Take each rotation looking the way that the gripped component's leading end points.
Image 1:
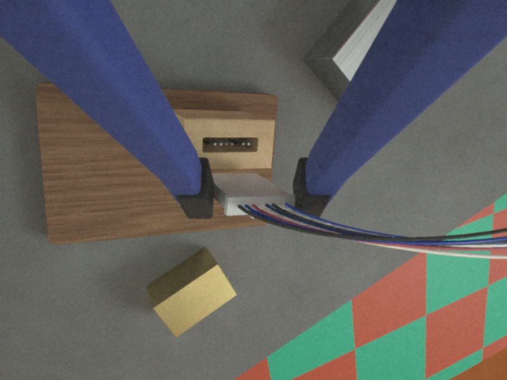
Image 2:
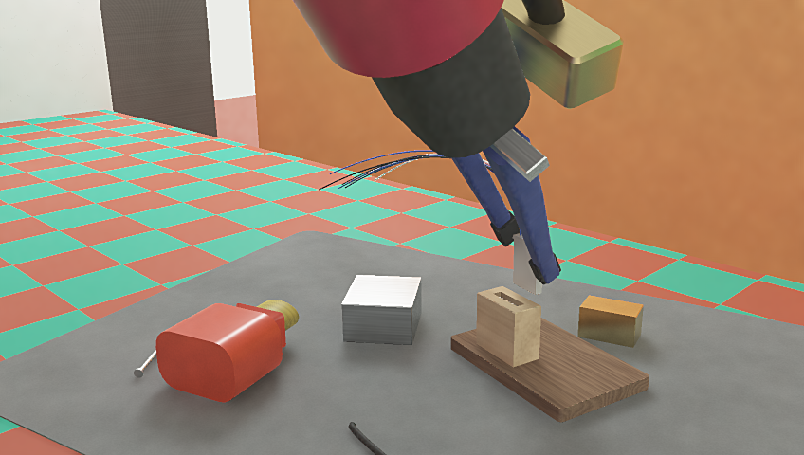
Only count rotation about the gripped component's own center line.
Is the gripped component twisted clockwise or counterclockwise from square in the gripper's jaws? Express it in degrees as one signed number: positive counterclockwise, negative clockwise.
-6
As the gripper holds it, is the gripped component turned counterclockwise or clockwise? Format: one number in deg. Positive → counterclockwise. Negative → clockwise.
-6
